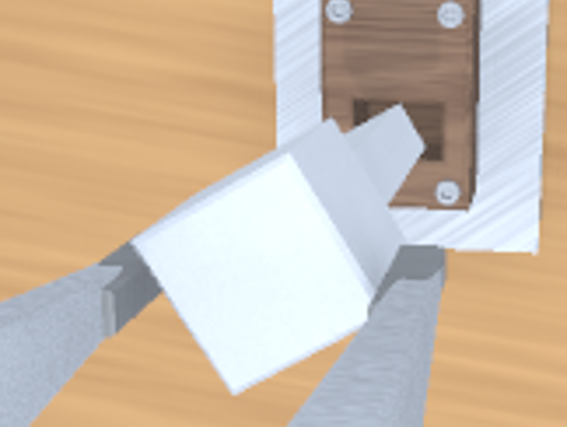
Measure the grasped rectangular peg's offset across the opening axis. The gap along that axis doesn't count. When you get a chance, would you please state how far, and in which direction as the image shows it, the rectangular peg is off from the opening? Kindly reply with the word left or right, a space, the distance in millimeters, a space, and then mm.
left 2.0 mm
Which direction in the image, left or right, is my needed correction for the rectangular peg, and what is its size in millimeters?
Right, 2.0 mm
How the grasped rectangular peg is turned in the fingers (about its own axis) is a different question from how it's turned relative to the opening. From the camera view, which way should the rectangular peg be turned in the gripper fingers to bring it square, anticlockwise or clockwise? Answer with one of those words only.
clockwise
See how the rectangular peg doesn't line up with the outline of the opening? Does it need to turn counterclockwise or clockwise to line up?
clockwise
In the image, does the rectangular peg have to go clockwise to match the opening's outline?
Yes.
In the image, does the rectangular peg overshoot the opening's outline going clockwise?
No.
